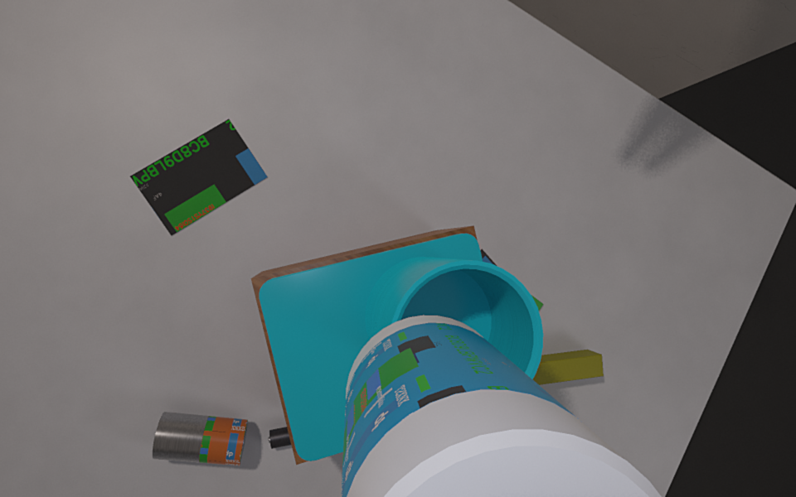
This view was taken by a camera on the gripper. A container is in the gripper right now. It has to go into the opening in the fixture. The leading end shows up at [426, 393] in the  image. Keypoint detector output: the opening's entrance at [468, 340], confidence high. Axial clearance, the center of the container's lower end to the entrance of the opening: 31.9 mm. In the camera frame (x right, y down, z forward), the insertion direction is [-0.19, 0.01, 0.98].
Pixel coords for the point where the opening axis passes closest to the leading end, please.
[493, 354]

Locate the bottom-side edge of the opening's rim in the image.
[468, 412]

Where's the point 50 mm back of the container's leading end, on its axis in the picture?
[449, 446]

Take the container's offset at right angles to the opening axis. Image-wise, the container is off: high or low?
Low

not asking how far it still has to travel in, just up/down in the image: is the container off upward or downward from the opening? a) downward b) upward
a

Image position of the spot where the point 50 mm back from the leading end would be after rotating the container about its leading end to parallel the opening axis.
[465, 439]

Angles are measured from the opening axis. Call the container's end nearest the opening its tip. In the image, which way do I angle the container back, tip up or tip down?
Tip down

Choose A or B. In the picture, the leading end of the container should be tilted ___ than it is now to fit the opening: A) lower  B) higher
A

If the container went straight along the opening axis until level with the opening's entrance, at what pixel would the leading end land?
[409, 374]

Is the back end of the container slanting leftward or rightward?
It slants leftward.

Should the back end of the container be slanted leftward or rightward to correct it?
It should be slanted rightward.
